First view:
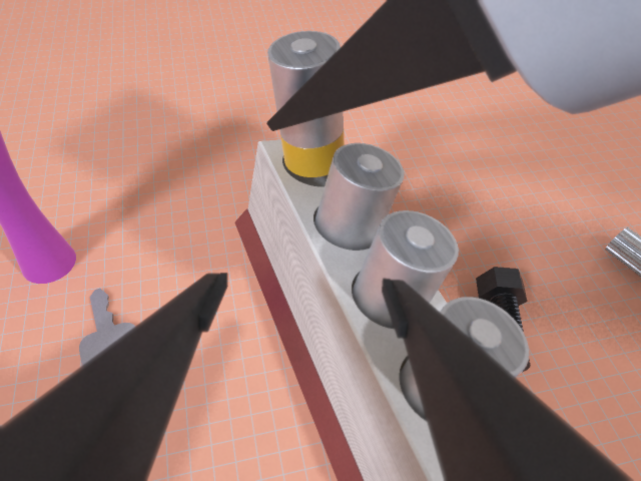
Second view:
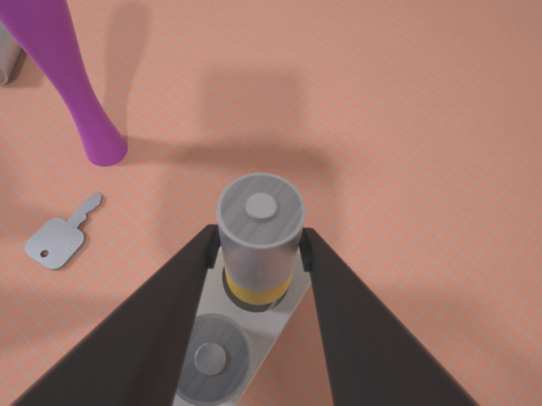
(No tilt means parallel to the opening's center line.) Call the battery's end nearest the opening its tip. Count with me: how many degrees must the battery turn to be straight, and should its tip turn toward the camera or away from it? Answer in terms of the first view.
5 degrees, toward the camera.

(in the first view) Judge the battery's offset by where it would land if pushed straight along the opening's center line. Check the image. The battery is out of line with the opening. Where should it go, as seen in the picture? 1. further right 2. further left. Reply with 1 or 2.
1

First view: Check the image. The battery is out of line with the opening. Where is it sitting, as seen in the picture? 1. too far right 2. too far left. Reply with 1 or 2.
2

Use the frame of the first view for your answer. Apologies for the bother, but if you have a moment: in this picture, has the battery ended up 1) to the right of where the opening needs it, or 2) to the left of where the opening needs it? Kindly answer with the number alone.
2

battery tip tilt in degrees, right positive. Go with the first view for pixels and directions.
16
